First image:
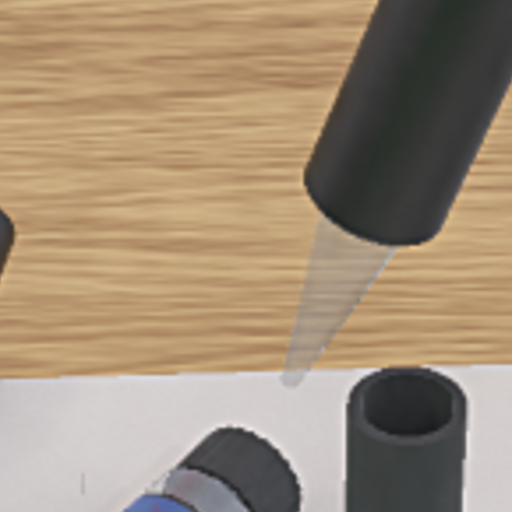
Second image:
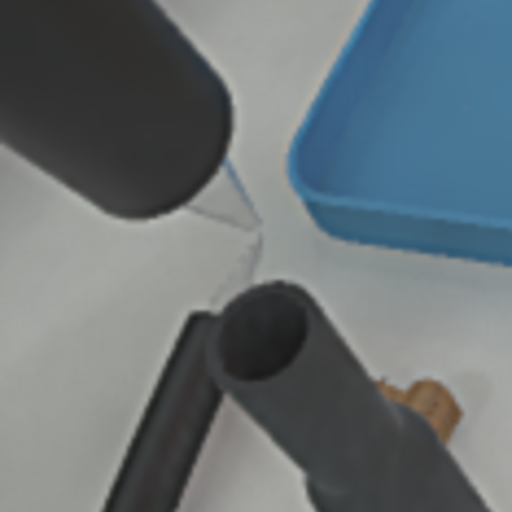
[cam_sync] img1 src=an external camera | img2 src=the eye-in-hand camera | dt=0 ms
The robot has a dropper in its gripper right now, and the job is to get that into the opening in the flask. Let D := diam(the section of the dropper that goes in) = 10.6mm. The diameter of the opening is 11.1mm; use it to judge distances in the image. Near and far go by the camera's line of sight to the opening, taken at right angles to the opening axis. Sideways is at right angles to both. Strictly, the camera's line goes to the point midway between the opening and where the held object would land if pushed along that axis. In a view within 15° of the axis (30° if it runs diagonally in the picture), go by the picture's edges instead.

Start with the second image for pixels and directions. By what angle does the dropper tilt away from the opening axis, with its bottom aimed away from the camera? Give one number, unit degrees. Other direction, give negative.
18
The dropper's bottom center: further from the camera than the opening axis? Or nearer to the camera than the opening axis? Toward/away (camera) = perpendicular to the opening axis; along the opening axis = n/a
Further
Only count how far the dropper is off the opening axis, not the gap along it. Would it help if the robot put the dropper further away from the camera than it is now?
No
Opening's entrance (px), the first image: (407, 404)
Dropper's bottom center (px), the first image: (289, 382)
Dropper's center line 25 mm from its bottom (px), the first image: (365, 216)
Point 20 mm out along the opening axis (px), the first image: (413, 270)
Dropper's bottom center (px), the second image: (251, 222)
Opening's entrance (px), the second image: (262, 336)
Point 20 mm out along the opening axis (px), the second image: (177, 232)
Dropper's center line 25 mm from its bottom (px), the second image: (162, 144)
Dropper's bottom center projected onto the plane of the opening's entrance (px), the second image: (261, 236)
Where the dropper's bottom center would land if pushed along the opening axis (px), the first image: (289, 400)
